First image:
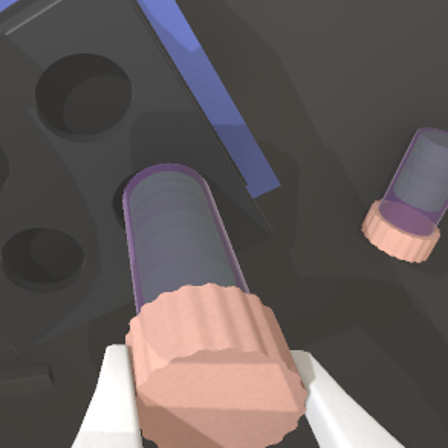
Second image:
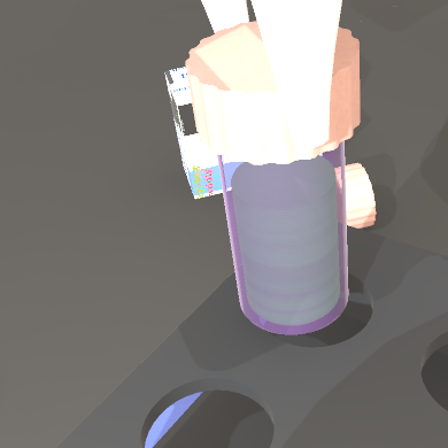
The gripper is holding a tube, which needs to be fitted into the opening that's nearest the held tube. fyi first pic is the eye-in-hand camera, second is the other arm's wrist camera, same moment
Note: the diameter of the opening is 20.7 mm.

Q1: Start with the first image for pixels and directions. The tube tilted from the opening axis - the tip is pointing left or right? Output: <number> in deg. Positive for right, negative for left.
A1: 1
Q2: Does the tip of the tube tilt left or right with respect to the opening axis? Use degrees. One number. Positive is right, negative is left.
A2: 1
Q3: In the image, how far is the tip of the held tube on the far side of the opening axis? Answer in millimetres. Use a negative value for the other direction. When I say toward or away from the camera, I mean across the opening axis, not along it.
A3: -2.9
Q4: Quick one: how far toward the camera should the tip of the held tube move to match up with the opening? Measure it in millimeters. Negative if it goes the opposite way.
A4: -2.9
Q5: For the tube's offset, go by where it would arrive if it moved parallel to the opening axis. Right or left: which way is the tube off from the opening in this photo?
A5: It's off to the right.
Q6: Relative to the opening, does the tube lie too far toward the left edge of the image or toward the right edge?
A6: It lies too far toward the right edge.
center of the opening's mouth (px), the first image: x=157, y=204
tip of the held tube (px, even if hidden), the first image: x=165, y=197
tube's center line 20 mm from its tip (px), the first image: x=182, y=263
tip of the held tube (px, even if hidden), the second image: x=293, y=299
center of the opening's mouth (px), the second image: x=314, y=304
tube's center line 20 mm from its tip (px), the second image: x=285, y=209
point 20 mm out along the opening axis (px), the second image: x=307, y=215
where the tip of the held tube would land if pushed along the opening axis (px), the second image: x=294, y=306
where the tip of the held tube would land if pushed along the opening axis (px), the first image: x=164, y=192
